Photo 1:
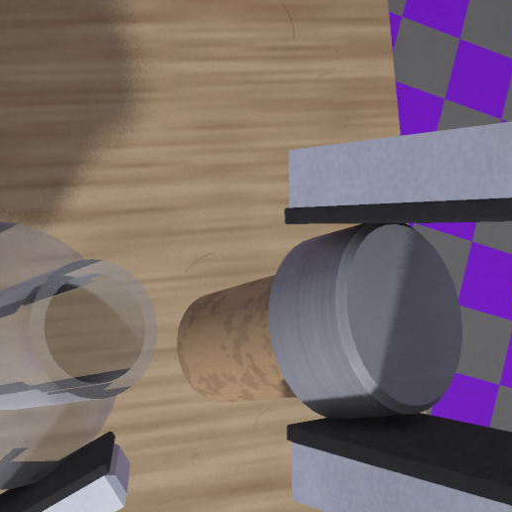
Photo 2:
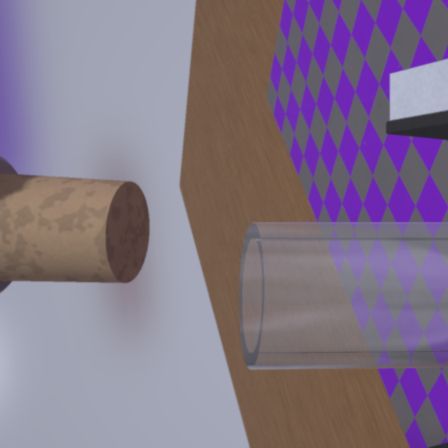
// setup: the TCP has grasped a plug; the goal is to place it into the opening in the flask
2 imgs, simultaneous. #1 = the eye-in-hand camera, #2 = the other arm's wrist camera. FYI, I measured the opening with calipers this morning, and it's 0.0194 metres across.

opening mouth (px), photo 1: [96, 327]
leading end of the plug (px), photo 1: [220, 347]
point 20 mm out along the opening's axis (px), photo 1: [155, 313]
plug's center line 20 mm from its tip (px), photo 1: [307, 331]
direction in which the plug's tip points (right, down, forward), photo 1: [-0.70, 0.21, 0.68]
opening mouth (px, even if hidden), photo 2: [252, 295]
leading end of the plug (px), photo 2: [129, 232]
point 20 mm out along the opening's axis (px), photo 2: [132, 295]
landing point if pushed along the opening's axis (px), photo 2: [258, 232]
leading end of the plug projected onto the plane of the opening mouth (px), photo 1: [150, 360]

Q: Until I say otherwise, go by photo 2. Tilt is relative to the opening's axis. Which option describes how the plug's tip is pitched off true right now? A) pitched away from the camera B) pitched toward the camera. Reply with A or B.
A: B

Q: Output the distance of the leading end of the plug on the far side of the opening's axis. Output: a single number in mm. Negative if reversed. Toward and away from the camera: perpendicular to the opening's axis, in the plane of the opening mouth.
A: 5.1

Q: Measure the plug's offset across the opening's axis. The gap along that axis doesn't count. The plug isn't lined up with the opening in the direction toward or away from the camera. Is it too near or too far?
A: Too far

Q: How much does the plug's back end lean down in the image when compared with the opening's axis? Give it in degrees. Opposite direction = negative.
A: -2.5

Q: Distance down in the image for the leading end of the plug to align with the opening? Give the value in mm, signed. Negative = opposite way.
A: 10.9
